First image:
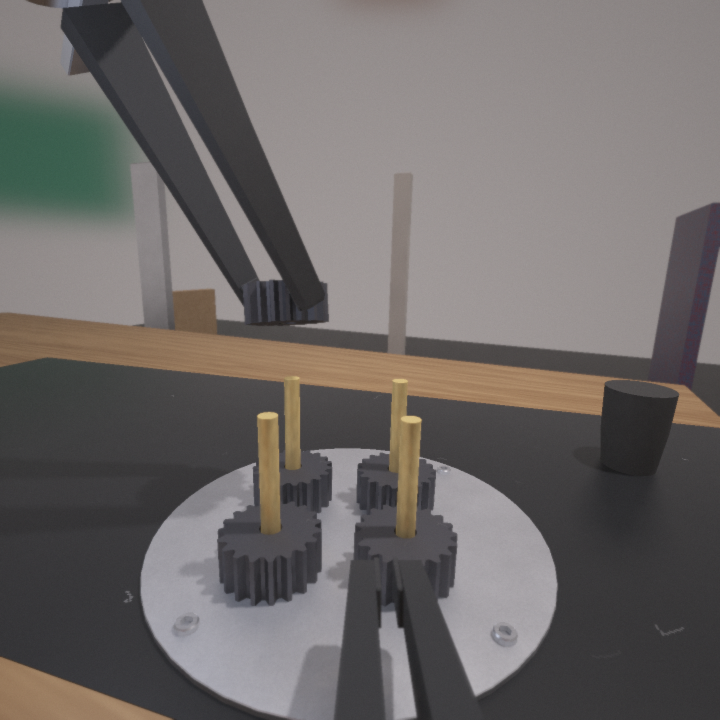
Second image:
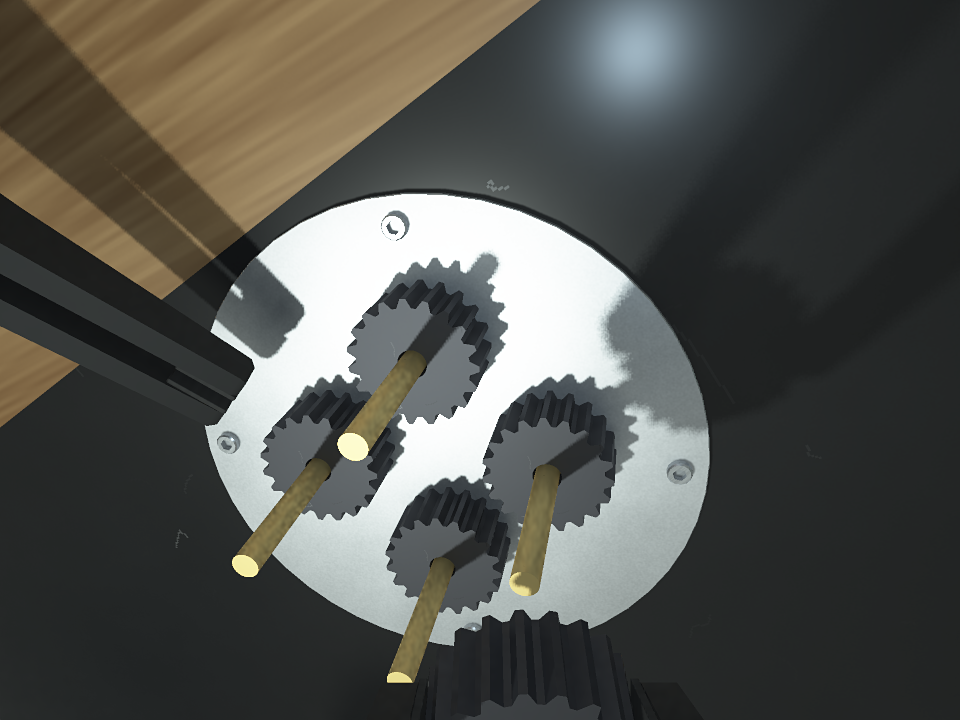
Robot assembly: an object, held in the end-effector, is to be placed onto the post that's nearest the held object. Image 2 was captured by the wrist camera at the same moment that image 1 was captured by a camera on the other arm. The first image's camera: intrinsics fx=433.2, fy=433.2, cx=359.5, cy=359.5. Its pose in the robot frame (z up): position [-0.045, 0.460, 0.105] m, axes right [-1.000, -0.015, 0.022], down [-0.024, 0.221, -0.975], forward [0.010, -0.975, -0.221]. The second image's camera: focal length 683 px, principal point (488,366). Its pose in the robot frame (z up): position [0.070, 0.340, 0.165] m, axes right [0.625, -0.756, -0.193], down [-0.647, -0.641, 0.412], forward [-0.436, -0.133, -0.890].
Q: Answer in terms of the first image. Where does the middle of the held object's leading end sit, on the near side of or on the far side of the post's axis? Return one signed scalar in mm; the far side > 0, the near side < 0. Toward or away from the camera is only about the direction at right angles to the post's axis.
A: 3.5

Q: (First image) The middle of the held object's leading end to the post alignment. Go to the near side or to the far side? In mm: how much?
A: Near side, 3.5 mm

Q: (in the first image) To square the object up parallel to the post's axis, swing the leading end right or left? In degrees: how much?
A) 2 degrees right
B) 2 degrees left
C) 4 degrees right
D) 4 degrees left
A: B

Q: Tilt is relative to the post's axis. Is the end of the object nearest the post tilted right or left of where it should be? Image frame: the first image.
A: right

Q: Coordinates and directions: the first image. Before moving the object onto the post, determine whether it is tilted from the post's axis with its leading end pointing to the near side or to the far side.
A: Near side

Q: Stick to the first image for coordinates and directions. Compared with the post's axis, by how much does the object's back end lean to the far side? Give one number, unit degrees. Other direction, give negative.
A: 12

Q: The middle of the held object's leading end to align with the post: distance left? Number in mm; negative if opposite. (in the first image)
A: -1.4
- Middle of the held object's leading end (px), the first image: (287,323)
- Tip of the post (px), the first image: (291,378)
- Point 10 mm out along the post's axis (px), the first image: (291,354)
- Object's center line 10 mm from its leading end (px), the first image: (286,298)
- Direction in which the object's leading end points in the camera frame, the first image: [0.05, 1.00, 0.03]
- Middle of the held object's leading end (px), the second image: (526,678)
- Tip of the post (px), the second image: (524,584)
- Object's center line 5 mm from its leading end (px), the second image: (528,704)
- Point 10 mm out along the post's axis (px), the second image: (516,620)
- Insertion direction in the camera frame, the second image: [0.19, -0.41, 0.89]
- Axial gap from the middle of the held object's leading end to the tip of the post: 22.4 mm
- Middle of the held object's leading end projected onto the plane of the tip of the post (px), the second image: (542,588)
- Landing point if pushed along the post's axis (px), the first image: (288,376)

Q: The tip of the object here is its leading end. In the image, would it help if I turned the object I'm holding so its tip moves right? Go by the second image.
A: Yes

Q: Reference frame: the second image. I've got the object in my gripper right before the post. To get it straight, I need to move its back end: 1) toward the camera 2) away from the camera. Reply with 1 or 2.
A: 1
